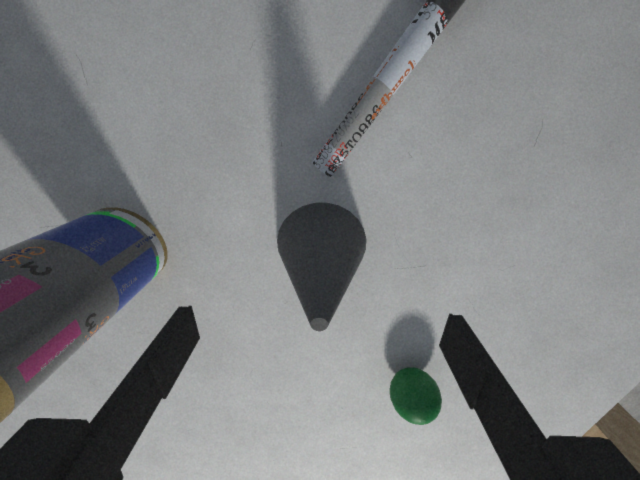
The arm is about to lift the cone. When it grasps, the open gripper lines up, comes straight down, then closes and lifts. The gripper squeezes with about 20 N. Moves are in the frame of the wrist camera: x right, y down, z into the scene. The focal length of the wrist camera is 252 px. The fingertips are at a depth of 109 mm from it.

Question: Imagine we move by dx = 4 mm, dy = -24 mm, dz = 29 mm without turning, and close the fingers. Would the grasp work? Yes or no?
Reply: No

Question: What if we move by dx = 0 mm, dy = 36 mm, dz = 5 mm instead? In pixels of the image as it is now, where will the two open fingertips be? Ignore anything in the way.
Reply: (202, 398) and (437, 406)

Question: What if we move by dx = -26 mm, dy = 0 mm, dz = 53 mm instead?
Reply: (195, 295) and (362, 300)

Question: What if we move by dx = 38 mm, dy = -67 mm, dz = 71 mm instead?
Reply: (297, 196) and (447, 200)

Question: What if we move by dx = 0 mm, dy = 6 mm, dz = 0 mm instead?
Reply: (196, 336) and (443, 344)
